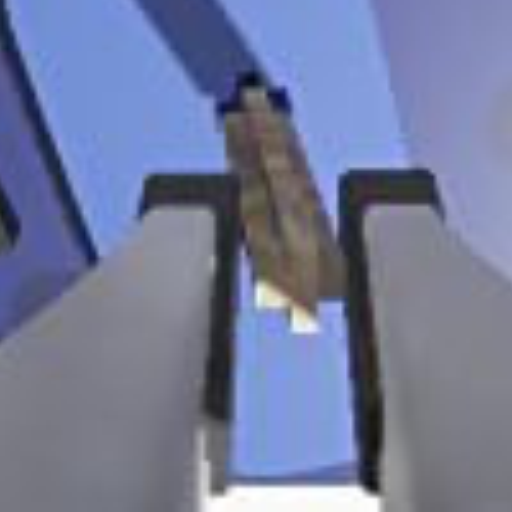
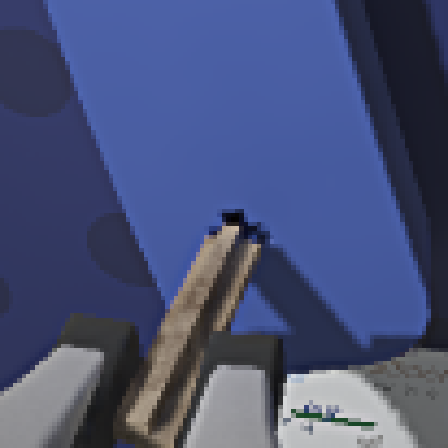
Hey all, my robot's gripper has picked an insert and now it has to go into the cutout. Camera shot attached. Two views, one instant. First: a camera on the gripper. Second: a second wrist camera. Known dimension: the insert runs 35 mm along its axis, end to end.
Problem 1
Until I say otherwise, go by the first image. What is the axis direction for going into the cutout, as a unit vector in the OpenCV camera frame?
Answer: [-0.03, -0.38, 0.92]

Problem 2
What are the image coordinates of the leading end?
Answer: (255, 121)

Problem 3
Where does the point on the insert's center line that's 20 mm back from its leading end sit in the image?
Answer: (279, 205)

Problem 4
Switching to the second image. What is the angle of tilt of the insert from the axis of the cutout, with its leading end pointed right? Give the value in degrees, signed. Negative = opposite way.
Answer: 5

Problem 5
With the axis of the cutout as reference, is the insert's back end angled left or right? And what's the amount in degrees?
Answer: 5° left

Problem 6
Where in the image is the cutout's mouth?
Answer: (240, 235)

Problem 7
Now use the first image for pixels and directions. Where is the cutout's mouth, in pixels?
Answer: (252, 109)

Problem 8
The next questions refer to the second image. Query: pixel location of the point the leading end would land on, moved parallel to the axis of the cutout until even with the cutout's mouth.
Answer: (237, 234)

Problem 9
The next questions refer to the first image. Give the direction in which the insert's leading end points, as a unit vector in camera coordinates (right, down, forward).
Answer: [-0.14, -0.30, 0.94]

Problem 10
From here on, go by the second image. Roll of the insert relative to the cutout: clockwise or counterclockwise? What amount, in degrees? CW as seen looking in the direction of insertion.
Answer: 14° clockwise

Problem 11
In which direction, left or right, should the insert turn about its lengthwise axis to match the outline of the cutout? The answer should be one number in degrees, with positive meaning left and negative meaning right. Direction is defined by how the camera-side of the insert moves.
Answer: 14

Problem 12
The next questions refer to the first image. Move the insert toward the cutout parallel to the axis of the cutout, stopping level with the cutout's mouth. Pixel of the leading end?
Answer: (255, 110)

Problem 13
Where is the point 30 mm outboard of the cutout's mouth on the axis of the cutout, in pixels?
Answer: (247, 268)

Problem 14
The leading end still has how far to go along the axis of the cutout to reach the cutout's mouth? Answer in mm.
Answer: 3 mm

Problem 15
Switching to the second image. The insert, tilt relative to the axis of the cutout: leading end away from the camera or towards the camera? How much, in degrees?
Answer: 6° towards

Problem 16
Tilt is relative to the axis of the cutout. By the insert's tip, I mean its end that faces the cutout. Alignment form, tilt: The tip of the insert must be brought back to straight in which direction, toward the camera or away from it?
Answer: The tip must be brought back 6° away from the camera.

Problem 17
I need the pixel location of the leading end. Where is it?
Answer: (233, 245)

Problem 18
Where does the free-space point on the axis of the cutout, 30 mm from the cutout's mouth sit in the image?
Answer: (194, 383)

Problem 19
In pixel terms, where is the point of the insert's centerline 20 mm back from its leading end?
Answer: (186, 348)
